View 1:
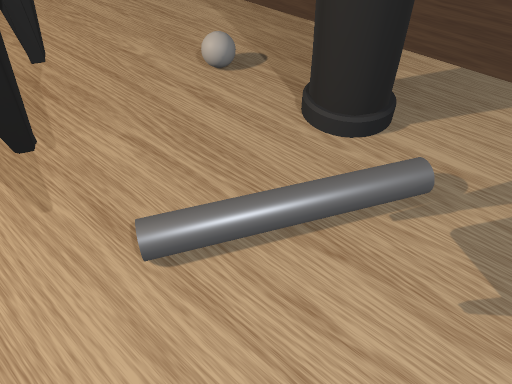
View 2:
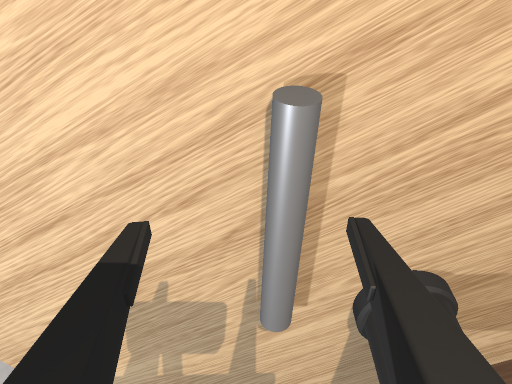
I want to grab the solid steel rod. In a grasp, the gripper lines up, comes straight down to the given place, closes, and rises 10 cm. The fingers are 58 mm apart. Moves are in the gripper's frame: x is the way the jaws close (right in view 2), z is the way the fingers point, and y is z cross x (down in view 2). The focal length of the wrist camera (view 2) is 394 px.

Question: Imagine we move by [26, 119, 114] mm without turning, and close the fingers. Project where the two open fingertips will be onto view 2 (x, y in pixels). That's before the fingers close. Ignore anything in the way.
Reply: [245, 240] and [326, 239]

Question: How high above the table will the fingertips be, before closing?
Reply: 26 mm

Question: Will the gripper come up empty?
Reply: Yes.

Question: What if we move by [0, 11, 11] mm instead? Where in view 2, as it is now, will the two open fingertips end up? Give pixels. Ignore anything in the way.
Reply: [162, 228] and [335, 225]

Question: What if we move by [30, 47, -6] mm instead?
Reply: [254, 333] and [415, 329]
